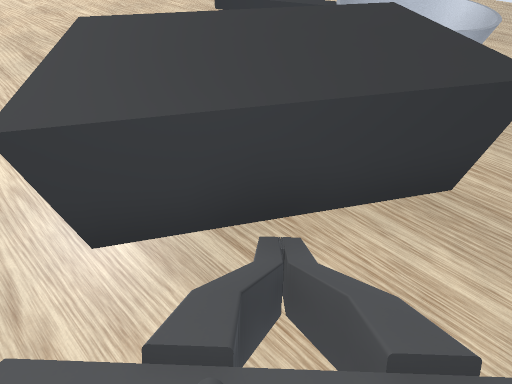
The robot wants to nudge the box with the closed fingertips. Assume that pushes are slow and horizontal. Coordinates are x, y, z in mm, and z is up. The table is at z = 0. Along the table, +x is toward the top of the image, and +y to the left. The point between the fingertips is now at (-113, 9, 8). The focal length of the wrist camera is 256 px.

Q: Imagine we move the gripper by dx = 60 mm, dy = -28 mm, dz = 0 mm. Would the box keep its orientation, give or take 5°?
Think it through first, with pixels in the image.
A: The push goes from (279, 258) to (318, 169).
In the image, it goes mostly up.
The center of mass is at (268, 104). Projected to the push's height, it's at (266, 140).
The push's line passes right of the center of mass.
Pushing up, right of the center of mass, turns it counterclockwise.
Answer: No

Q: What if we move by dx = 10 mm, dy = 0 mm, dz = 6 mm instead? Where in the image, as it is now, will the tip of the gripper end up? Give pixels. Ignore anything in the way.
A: (278, 233)

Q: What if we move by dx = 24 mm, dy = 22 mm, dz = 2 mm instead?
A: (233, 214)
